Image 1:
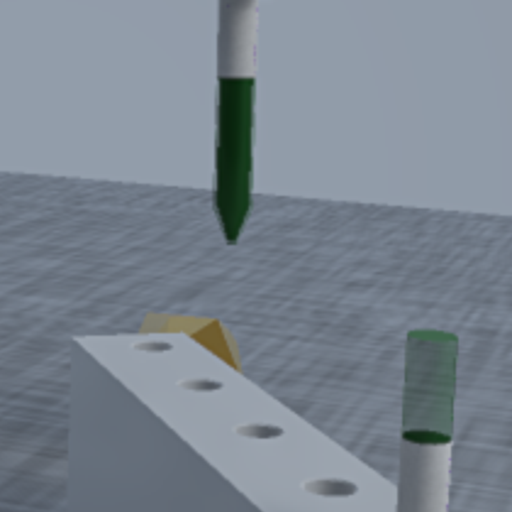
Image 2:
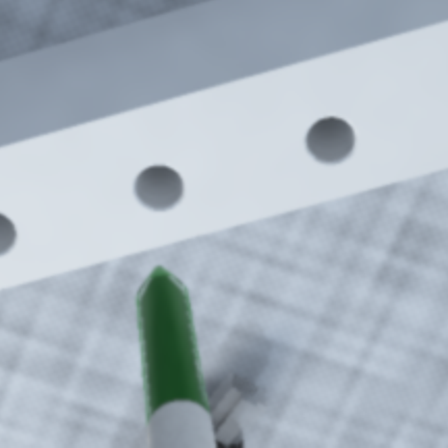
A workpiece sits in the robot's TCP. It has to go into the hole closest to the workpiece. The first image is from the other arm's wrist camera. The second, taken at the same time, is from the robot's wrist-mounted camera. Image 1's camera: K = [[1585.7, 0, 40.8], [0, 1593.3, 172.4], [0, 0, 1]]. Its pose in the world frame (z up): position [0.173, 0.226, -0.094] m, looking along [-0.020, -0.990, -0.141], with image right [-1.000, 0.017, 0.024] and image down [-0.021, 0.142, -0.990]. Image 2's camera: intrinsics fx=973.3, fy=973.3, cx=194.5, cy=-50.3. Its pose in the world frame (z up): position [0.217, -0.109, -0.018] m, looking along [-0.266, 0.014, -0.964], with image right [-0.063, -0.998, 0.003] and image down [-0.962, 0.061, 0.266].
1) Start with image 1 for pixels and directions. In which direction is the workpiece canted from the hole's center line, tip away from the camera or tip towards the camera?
Towards

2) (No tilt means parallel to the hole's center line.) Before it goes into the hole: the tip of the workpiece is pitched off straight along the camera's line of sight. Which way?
Toward the lens

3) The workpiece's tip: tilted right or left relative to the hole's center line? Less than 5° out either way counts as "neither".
neither

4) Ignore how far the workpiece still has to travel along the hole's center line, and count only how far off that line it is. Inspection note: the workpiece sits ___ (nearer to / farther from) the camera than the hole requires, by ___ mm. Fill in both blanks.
Farther from, 1 mm

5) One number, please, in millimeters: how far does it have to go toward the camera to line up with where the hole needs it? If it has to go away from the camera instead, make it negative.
+1 mm

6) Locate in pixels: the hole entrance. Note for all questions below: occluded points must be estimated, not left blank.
[257, 430]

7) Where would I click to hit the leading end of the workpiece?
[231, 244]

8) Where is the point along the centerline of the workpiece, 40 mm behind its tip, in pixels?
[237, 51]

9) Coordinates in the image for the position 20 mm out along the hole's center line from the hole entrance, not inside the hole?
[262, 337]

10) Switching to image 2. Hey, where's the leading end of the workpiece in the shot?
[158, 270]

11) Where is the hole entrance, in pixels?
[159, 187]

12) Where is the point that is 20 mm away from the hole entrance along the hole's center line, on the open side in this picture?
[155, 243]

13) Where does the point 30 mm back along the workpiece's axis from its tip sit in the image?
[176, 403]

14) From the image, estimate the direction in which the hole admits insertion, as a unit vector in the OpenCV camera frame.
[0.00, -0.27, 0.96]

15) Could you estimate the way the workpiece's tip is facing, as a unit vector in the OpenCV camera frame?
[-0.11, -0.26, 0.96]

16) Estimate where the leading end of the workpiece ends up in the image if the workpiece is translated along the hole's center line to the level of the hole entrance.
[165, 156]

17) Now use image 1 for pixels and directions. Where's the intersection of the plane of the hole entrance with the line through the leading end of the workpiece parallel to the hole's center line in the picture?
[224, 427]
